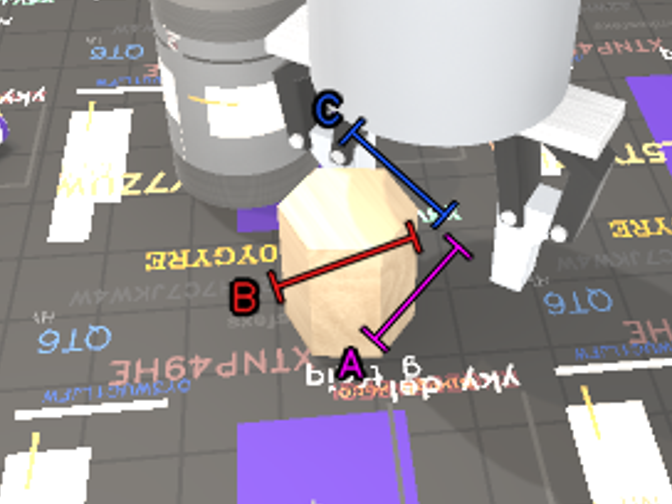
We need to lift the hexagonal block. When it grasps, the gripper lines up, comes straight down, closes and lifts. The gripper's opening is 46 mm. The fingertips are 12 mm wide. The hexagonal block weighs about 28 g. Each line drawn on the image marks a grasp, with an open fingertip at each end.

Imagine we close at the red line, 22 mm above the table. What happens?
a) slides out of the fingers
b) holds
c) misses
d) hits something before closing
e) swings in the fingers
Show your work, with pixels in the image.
Open fingertips: (275, 287) and (413, 237)
Way in: clear.
The fingers overlap it by 23 mm from their tips.
Width at the pads: 34 mm
Once gripped, the pads press on it head-on.
Weight: about 28 g
Center of mass: (348, 262), 1 mm horizontally from the middle of where it's gripped
The pads can hold that.
Answer: b
